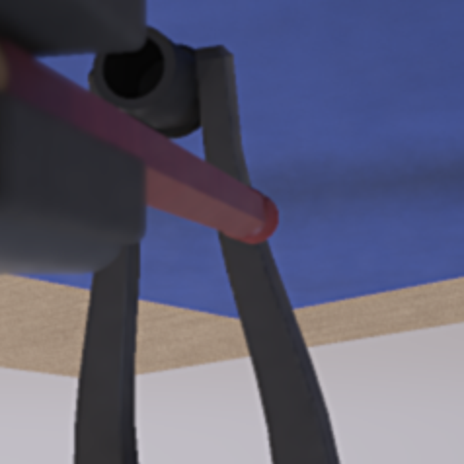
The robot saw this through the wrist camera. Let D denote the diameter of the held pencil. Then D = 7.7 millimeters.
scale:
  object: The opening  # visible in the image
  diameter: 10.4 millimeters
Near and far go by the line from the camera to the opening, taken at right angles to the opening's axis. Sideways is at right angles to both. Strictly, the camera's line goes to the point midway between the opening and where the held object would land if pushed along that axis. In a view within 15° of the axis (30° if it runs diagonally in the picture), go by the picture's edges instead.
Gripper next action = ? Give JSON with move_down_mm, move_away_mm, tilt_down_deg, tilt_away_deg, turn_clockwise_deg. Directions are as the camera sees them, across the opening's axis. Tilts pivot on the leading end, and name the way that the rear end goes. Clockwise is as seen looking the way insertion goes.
{"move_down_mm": -11.4, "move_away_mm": 29.6, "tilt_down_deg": 1, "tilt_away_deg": 3, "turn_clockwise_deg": 0}
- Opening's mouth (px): (133, 67)
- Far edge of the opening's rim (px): (106, 52)
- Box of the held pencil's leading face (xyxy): [235, 199, 273, 237]
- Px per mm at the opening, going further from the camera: 5.9
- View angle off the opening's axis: 20 degrees
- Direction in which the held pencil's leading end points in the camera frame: [0.36, 0.00, 0.93]
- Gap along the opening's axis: 1.4 mm
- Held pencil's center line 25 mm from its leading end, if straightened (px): (215, 203)
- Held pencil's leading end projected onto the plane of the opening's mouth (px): (256, 219)
